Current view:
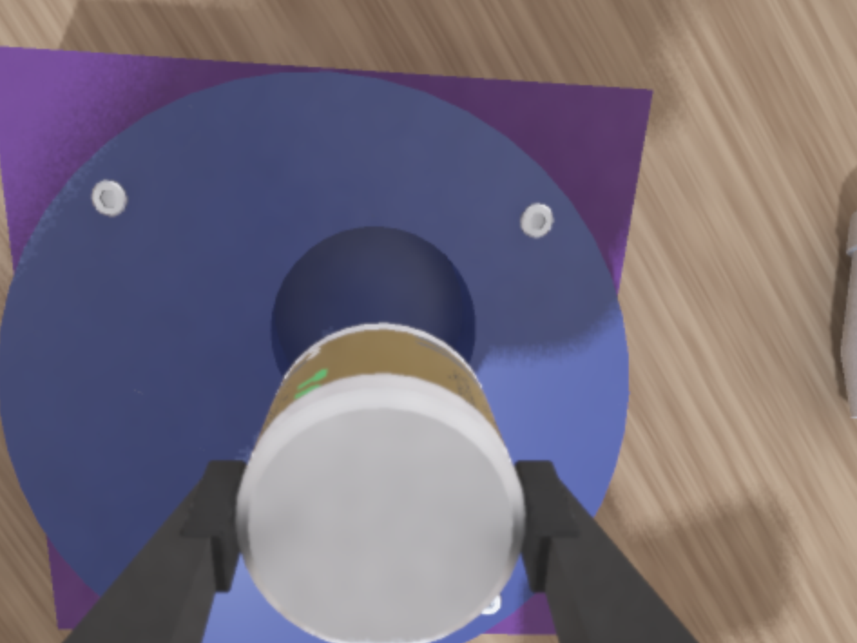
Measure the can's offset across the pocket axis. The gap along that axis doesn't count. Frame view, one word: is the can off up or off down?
down
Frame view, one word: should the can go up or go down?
up
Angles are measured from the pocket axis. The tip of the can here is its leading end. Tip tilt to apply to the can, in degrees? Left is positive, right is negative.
+4°
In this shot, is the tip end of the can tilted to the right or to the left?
It's tilted to the right.
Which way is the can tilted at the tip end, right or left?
Right
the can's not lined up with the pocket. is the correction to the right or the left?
to the right
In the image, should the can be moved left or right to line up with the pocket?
Right
